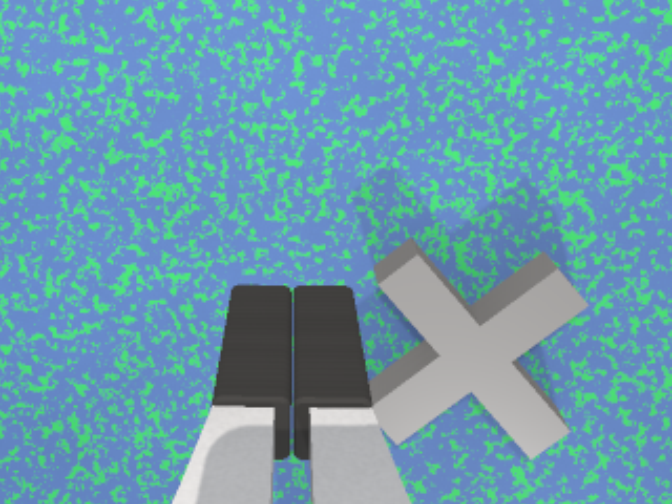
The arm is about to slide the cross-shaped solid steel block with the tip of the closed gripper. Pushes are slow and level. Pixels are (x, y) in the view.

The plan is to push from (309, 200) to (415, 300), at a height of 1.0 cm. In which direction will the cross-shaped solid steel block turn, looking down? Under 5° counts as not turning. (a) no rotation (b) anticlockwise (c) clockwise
a
